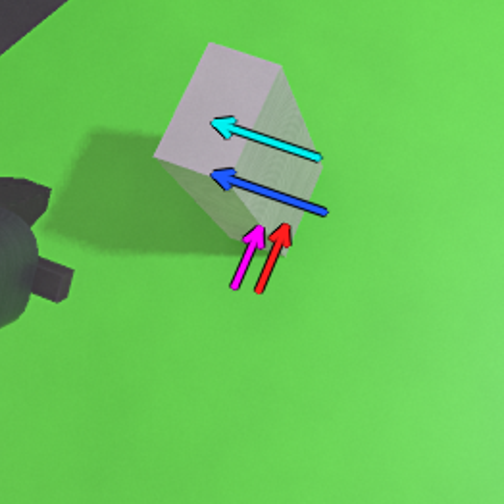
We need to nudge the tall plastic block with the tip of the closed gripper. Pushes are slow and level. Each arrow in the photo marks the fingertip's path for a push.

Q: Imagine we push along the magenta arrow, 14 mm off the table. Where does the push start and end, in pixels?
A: From (234, 286) to (259, 228)

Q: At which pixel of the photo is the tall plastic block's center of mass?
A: (252, 162)

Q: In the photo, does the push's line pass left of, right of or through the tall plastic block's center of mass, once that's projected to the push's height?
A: Through it

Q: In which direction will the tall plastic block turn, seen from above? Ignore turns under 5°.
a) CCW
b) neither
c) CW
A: b
